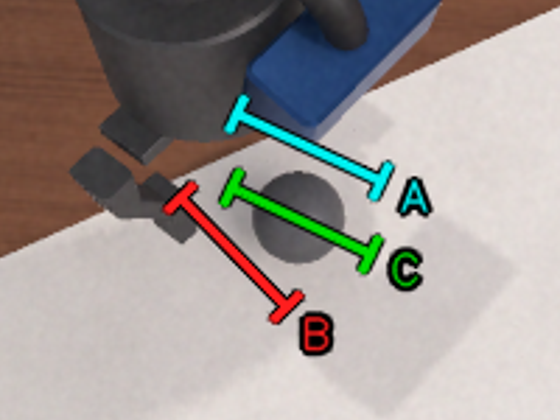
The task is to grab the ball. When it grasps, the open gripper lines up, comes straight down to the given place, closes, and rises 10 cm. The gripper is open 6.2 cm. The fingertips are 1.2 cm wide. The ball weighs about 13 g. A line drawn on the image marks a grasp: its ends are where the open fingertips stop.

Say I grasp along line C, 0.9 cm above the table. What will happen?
It's held firmly, and lifts cleanly.
